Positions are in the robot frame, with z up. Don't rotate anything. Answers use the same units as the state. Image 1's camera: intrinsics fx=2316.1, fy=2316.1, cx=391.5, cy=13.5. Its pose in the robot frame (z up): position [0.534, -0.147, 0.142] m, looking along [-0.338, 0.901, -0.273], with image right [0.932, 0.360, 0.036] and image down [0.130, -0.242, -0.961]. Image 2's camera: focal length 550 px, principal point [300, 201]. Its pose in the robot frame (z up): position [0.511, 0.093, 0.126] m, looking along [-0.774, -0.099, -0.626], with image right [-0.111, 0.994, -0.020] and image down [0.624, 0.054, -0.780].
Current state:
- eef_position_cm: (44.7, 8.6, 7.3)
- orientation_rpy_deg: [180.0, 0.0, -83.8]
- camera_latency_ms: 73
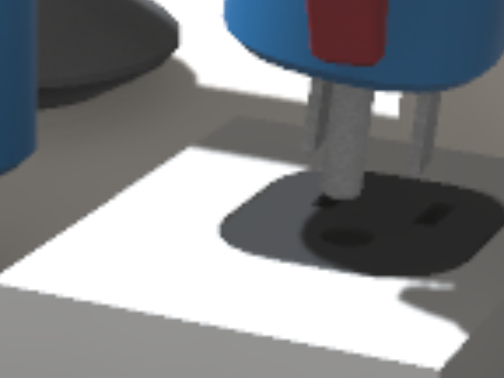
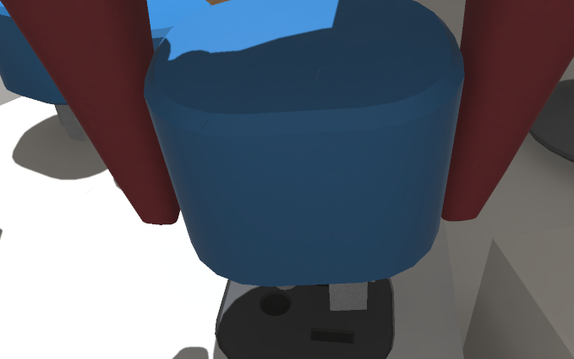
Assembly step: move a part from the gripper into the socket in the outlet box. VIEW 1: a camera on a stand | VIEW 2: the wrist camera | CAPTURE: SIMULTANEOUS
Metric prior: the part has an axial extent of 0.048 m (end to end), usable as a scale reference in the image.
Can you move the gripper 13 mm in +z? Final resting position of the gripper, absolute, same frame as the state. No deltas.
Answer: (44.7, 8.6, 8.6)

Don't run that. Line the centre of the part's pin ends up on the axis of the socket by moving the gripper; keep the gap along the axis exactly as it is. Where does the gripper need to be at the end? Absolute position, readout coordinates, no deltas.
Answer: (44.9, 8.4, 7.3)
